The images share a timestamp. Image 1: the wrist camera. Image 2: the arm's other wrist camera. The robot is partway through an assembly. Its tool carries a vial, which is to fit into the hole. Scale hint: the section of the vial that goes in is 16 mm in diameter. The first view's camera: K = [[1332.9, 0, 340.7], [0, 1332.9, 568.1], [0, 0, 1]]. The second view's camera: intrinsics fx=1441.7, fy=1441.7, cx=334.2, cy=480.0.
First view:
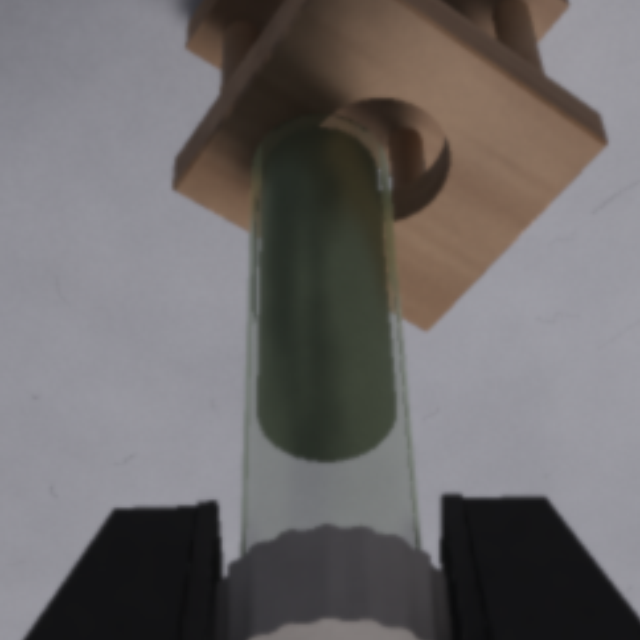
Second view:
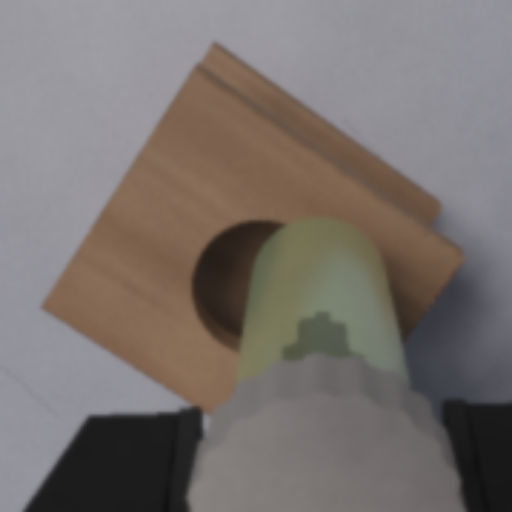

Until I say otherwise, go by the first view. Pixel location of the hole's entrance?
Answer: [378, 163]
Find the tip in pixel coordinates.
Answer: [320, 171]
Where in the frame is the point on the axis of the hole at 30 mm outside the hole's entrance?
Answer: [392, 330]
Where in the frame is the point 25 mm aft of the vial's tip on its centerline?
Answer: [323, 307]
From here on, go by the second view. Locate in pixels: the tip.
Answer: [318, 282]
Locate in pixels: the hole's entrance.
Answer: [261, 289]
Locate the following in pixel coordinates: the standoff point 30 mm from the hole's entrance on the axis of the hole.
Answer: [252, 360]
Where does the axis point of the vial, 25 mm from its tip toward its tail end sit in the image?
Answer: [320, 339]
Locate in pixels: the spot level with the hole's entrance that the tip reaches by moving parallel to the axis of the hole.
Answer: [318, 282]
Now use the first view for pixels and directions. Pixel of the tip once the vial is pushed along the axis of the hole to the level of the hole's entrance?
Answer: [320, 170]
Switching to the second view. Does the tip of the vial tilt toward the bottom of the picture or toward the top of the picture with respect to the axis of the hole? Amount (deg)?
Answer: 0 degrees
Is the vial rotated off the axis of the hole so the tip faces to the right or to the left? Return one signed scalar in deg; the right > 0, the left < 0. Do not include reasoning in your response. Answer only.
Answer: 0
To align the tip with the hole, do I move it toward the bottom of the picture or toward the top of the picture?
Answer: Down
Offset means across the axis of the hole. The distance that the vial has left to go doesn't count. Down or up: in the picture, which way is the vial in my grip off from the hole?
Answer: up
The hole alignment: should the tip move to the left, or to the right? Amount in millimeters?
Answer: 6.8 mm left
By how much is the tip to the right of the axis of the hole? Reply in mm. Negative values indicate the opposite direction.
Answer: 6.8
